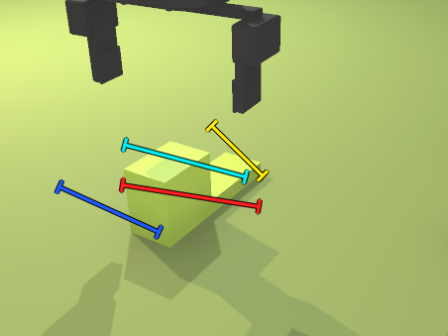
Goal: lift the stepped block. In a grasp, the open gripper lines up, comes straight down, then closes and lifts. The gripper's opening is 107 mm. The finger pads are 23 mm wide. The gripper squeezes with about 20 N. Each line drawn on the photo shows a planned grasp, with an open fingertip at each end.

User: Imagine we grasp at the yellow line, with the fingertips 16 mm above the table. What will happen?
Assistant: The fingers miss it, and close on air.
